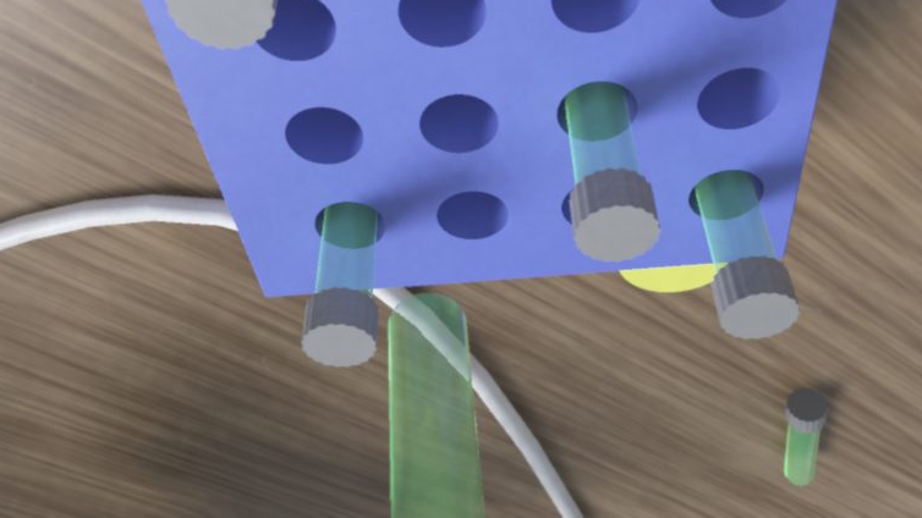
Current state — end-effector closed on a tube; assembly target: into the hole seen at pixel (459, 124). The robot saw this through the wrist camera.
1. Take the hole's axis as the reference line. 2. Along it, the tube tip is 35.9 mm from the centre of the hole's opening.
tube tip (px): [427, 316]
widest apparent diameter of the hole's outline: 79 px
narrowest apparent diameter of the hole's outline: 58 px
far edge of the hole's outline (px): [458, 153]
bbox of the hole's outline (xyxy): [419, 94, 498, 153]
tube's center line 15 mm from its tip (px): [433, 440]
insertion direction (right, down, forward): [0.00, -0.72, 0.69]
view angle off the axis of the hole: 42°
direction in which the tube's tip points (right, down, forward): [-0.06, -0.67, 0.74]
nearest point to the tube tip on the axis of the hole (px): [462, 347]
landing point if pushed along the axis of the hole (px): [430, 91]
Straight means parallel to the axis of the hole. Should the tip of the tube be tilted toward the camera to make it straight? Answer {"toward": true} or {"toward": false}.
{"toward": true}
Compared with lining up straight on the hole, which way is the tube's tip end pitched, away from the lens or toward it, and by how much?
Away from the lens, 4°
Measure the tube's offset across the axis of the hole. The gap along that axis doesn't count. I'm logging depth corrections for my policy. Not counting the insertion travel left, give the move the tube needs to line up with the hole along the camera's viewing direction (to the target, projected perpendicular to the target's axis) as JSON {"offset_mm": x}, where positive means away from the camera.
{"offset_mm": 5.7}
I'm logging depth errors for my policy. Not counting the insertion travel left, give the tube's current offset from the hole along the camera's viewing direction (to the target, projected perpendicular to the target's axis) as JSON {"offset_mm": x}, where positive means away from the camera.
{"offset_mm": -5.7}
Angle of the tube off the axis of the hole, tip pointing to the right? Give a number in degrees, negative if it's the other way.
-3
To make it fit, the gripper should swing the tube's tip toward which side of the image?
Right
